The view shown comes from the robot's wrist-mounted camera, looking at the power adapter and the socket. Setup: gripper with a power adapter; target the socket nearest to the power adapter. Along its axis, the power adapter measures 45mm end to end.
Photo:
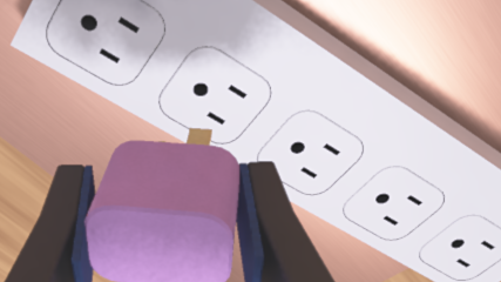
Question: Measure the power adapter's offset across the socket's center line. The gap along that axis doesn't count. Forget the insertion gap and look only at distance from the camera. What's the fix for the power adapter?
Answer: Move it away from the camera.

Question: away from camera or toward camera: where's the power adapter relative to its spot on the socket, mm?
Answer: toward camera, 9 mm

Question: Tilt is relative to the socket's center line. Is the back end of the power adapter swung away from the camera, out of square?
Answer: No

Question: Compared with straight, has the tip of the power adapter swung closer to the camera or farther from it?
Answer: farther

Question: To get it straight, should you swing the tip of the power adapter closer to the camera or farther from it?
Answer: closer

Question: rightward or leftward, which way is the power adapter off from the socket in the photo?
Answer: leftward

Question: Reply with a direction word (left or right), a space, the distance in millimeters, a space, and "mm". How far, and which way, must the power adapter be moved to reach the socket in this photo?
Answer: right 10 mm

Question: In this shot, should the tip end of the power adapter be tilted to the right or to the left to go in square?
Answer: It should be tilted to the left.

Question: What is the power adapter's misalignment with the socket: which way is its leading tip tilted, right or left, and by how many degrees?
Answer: Right, 6 degrees

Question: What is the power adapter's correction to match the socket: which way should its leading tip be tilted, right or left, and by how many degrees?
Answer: Left, 6 degrees

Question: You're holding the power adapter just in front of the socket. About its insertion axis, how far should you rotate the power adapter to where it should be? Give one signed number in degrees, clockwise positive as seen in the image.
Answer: +33°
